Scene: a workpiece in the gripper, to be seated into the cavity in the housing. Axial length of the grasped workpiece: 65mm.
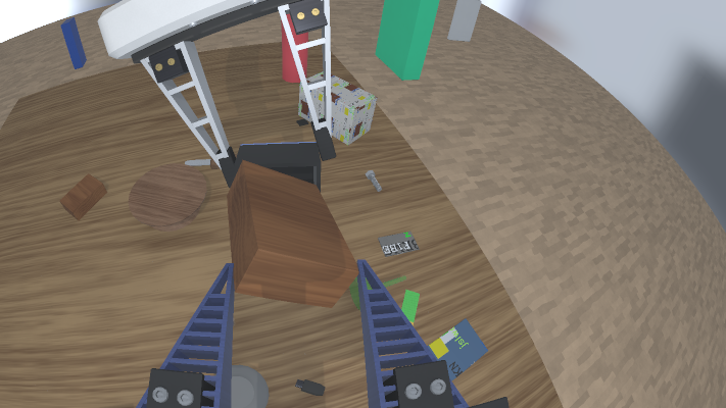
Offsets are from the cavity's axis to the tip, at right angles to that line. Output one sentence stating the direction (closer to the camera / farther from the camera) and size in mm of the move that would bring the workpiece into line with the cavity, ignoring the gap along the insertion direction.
Move it 7 mm farther from the camera.
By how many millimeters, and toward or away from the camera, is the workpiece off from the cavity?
7 mm toward the camera.
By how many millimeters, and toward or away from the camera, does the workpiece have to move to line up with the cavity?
7 mm away from the camera.
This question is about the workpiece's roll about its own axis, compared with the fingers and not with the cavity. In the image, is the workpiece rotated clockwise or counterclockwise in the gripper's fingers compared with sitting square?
clockwise
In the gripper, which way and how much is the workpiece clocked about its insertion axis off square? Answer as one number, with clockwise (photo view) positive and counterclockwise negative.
28.2°
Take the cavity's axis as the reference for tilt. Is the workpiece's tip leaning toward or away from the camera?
It's leaning away from the camera.
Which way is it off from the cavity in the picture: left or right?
Left
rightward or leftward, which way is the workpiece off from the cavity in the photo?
leftward
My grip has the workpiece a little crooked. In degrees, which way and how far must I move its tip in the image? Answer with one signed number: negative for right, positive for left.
-10.8°
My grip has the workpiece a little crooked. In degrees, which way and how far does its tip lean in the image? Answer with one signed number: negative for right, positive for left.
10.8°
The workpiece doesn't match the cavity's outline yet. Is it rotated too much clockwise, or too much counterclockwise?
It's rotated too much clockwise.
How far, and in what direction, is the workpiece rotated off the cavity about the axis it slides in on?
28.2 degrees clockwise
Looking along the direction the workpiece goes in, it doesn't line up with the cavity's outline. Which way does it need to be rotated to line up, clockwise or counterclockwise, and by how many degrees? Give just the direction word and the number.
counterclockwise 28.2
